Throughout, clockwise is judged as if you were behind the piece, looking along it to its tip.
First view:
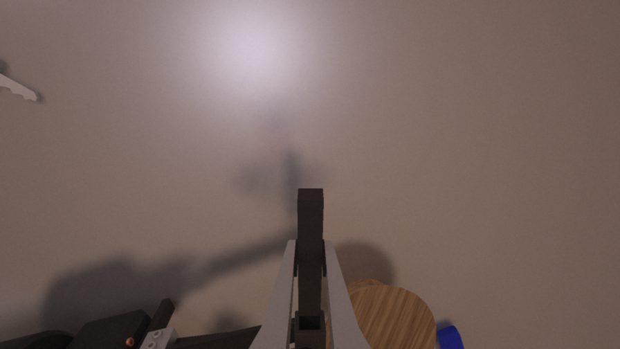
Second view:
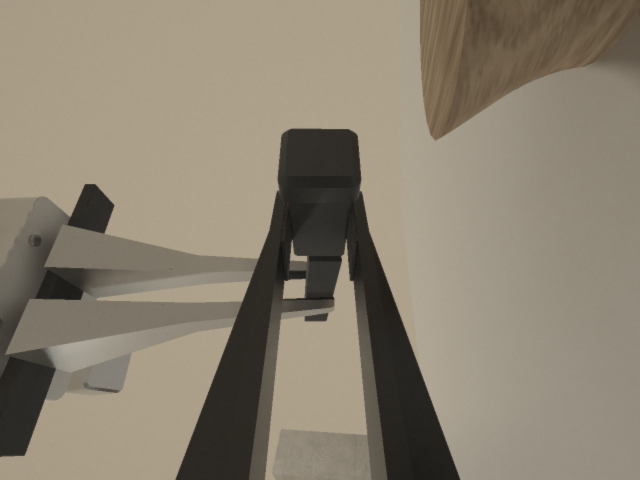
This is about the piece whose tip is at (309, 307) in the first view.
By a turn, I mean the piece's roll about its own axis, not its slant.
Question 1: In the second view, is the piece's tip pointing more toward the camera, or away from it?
toward
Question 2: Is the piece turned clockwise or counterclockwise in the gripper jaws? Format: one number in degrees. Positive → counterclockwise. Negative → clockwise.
0.0
